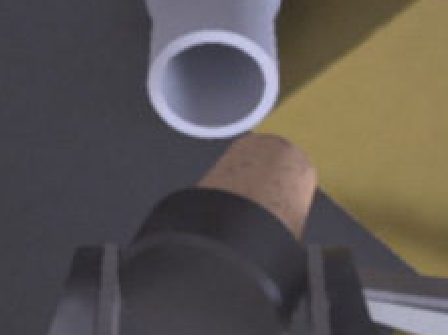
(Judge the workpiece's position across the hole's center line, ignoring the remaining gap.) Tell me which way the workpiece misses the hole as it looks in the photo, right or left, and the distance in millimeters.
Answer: Right, 9 millimeters

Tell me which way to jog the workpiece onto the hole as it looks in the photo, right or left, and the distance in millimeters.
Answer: Left, 9 millimeters

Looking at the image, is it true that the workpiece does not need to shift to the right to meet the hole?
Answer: Yes

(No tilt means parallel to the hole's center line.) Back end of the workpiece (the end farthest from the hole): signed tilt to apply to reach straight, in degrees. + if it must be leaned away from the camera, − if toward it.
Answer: 2°

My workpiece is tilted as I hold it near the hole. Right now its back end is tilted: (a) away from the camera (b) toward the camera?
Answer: b

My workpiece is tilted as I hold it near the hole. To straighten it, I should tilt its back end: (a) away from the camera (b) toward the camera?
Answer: a

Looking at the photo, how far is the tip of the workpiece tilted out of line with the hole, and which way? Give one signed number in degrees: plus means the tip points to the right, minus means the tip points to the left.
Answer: 20°

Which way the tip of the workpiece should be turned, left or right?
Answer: It should be turned to the left.
